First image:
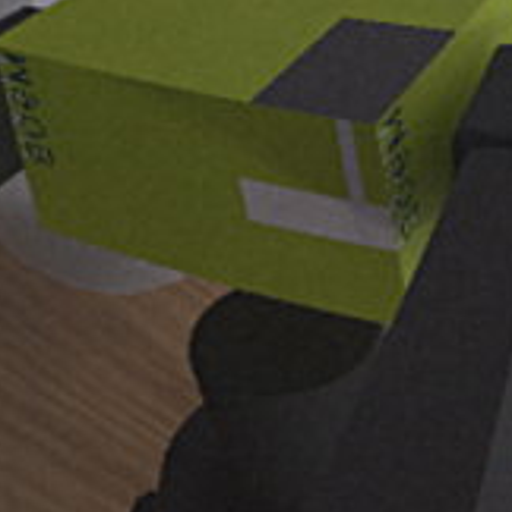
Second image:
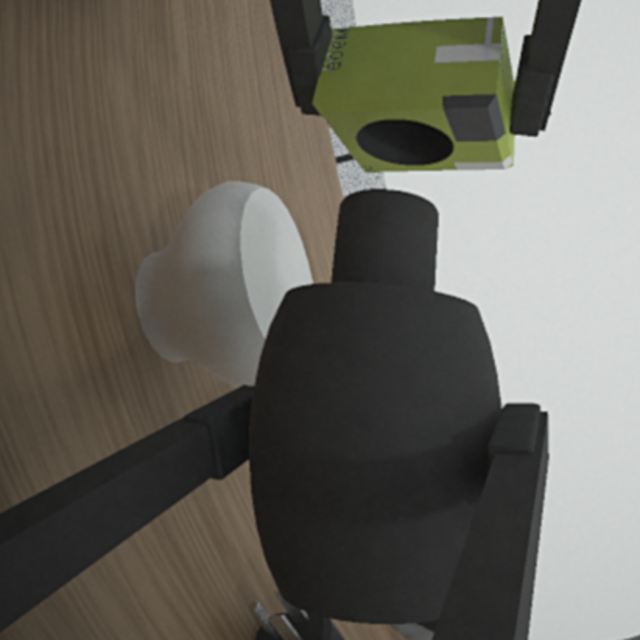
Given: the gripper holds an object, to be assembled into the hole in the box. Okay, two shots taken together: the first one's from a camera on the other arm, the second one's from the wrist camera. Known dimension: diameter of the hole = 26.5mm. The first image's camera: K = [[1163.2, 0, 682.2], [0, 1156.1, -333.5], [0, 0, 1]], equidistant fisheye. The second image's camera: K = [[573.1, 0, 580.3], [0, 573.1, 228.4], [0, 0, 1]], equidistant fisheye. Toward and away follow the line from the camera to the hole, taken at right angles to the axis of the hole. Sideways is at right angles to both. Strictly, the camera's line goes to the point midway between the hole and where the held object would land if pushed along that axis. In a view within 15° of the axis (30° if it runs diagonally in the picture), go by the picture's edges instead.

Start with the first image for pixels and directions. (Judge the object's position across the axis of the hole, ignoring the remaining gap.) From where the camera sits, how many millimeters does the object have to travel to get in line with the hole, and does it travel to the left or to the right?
2.5 mm, to the right
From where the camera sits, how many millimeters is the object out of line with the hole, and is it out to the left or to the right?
2.5 mm, to the left
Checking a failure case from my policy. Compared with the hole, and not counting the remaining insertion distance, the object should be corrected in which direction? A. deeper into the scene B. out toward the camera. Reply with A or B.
A
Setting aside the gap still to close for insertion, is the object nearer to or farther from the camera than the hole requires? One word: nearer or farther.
nearer
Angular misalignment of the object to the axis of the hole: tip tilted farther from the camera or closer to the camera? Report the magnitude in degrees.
0.7° farther
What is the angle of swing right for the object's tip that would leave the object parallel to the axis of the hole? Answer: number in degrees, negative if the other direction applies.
0.9
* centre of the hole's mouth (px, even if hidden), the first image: (270, 196)
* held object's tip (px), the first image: (283, 331)
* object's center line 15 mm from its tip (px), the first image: (309, 414)
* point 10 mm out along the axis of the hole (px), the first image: (286, 262)
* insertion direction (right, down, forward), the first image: [-0.03, -0.99, -0.16]
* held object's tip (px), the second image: (389, 207)
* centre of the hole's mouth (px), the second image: (404, 144)
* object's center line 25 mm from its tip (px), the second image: (381, 307)
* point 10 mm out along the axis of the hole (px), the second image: (400, 178)
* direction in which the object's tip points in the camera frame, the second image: [-0.02, -0.94, 0.34]
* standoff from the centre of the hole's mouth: 19.3 mm
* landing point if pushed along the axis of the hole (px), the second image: (398, 138)
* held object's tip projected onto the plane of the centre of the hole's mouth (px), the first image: (252, 208)
